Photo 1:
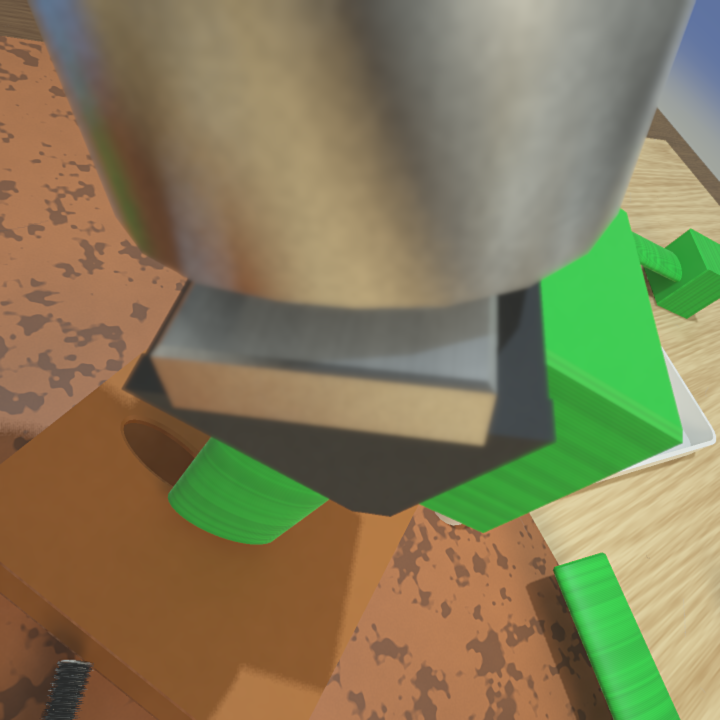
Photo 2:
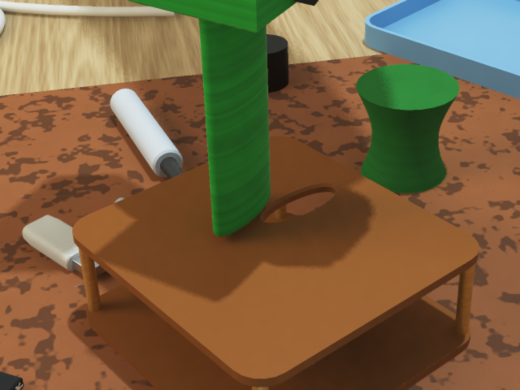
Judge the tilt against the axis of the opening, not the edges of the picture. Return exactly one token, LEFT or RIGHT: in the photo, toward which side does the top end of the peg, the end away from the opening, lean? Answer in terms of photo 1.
RIGHT

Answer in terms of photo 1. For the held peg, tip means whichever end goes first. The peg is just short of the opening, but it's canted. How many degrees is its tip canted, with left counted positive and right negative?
+2.4°

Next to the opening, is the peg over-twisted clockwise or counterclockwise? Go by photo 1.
counterclockwise

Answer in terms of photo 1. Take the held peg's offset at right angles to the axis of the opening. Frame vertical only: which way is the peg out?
Toward the bottom

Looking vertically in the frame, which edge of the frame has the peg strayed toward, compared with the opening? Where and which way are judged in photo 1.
The bottom edge

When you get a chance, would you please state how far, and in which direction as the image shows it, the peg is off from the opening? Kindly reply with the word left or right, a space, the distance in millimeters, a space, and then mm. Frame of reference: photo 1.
right 16.8 mm

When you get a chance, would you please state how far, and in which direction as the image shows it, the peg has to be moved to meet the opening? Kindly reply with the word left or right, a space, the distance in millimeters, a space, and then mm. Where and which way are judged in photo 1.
left 16.8 mm

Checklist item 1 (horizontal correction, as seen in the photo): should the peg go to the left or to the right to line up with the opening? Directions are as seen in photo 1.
Left
